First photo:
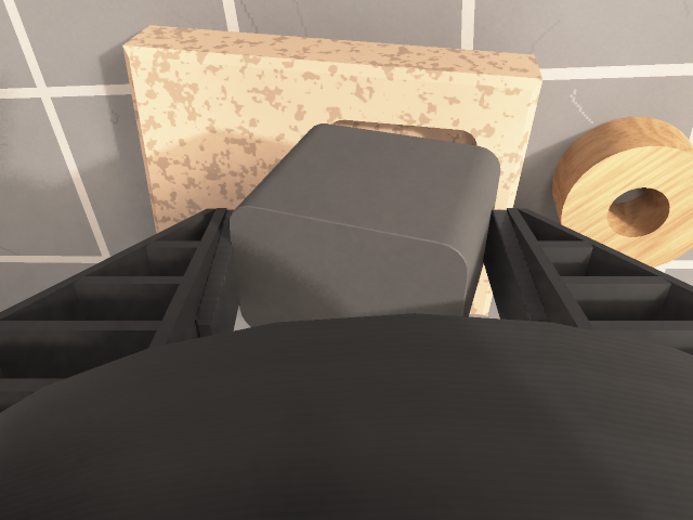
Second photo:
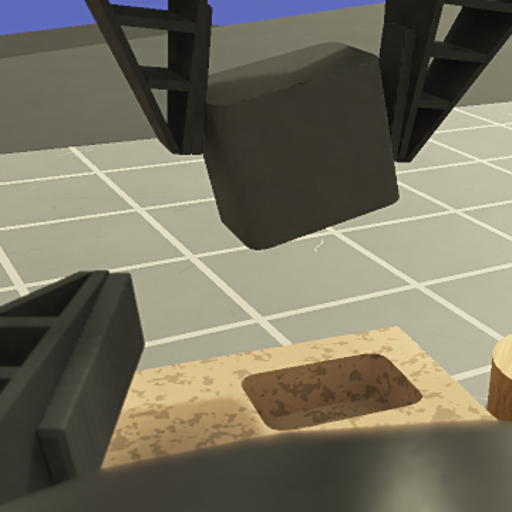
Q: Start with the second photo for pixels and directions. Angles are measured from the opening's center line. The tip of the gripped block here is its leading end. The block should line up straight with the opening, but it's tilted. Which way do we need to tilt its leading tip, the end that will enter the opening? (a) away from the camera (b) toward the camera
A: b
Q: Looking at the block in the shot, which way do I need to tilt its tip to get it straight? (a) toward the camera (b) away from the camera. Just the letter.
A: a
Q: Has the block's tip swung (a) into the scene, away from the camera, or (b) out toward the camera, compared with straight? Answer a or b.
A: a
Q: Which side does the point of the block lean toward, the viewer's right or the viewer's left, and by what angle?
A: The viewer's right, 11.2°
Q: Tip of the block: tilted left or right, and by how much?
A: Right by 11.2°
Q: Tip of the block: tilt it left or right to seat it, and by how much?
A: Left by 11.2°
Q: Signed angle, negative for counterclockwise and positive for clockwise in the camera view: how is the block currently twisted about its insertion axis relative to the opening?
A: -2.1°
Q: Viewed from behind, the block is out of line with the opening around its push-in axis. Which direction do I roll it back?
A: Clockwise
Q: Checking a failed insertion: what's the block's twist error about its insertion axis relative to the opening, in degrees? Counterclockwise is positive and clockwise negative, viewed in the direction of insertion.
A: 2.1°
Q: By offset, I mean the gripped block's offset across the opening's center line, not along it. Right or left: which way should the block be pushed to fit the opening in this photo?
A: It should be pushed to the right.
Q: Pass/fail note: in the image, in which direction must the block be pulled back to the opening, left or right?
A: Right
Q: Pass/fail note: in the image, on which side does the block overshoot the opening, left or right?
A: Left
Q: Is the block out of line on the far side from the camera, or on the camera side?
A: On the far side from the camera, 14 mm.
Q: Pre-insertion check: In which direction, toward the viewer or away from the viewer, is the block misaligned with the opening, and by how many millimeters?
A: Away from the viewer, 14 mm
